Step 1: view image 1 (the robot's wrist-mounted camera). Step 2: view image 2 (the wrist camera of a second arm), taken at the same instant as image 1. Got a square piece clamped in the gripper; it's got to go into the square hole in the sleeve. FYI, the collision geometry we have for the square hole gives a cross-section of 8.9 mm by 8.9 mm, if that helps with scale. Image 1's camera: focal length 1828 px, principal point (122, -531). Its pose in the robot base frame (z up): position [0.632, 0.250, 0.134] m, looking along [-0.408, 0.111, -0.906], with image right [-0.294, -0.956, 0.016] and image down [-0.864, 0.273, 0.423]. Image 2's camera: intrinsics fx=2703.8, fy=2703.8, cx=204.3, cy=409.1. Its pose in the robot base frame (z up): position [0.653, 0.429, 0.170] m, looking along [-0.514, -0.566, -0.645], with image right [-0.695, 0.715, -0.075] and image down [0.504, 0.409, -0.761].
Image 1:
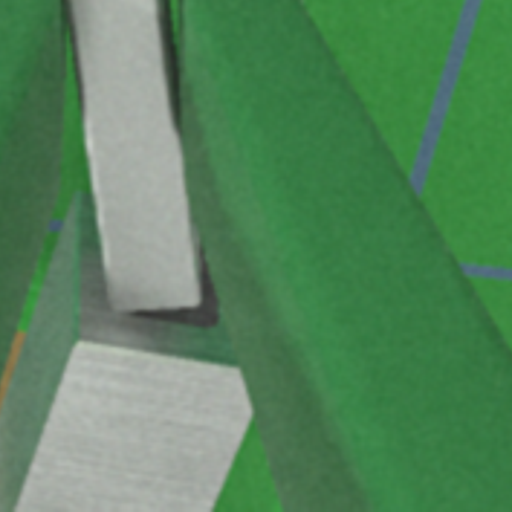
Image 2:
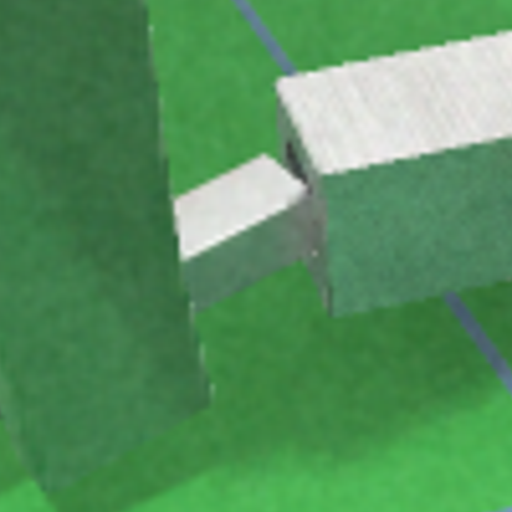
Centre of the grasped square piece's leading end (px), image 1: (155, 271)
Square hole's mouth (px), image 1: (167, 278)
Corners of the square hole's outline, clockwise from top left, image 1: (117, 228), (214, 246), (220, 330), (119, 313)
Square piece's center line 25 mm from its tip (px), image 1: (124, 41)
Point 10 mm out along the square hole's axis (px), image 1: (199, 196)
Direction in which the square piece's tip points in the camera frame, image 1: [0.11, 0.91, 0.39]
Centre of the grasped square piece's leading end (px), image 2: (288, 203)
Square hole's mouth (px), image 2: (301, 198)
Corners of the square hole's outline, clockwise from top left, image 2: (286, 134), (311, 186), (316, 262), (291, 210)
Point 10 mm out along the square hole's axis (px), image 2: (198, 220)
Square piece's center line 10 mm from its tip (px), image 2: (201, 247)
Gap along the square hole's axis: 1.6 mm
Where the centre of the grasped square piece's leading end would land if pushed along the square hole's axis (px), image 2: (305, 199)
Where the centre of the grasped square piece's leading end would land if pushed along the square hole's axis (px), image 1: (150, 284)
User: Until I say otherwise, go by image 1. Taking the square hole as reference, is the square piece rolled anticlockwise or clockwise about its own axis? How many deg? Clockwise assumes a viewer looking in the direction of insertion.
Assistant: Clockwise, 2°
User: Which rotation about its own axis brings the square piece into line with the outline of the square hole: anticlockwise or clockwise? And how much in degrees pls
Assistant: Anticlockwise, 2°
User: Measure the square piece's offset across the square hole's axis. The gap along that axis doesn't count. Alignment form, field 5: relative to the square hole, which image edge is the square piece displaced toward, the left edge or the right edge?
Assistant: Left edge
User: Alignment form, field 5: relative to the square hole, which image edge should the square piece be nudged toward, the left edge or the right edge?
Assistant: Right edge
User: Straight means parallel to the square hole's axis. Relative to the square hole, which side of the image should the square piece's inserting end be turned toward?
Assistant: Left
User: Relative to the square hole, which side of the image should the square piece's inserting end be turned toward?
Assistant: Left
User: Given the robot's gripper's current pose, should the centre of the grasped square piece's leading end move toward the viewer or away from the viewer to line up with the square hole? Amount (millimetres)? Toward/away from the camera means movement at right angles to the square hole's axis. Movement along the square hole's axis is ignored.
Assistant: Away, 1.4 mm
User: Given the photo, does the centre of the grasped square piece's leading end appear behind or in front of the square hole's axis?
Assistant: In front
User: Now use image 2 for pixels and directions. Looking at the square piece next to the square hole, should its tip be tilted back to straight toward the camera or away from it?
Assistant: Its tip should be tilted back toward the camera.
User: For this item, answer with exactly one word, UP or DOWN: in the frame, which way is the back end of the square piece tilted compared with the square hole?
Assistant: DOWN
